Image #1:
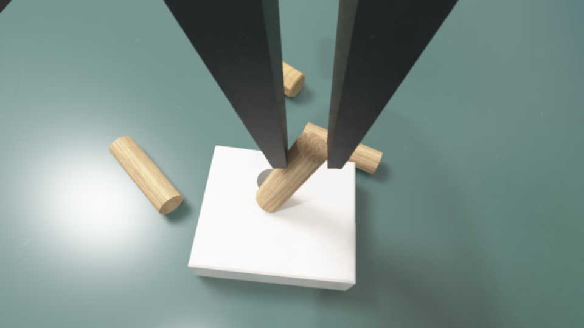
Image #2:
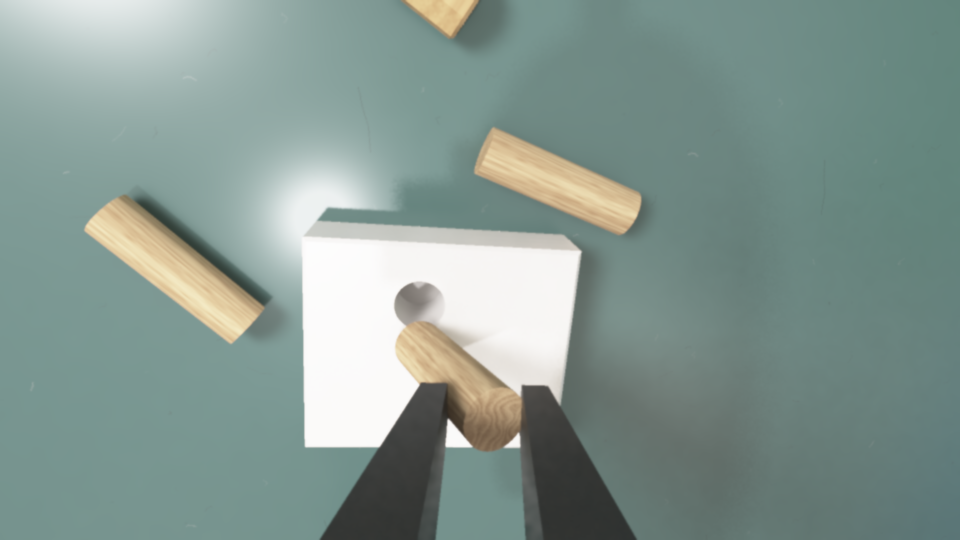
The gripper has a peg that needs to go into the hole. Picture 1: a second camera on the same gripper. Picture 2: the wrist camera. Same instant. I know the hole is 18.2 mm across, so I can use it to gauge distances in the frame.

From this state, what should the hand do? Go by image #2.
Swing the peg's back end 19 deg left and 4 deg away from the camera, pivoting on its tip. Shift the peg 13.8 mm towards the camera. Then push it straight in.
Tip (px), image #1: [268, 198]
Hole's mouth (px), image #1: [270, 181]
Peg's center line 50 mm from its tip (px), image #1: [304, 158]
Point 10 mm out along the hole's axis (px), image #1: [271, 174]
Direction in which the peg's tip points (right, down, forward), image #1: [-0.42, 0.48, 0.77]
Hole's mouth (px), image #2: [419, 305]
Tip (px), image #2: [418, 345]
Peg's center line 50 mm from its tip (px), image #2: [478, 403]
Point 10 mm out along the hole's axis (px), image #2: [419, 316]
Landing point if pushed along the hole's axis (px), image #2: [418, 341]
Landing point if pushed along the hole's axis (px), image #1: [268, 200]
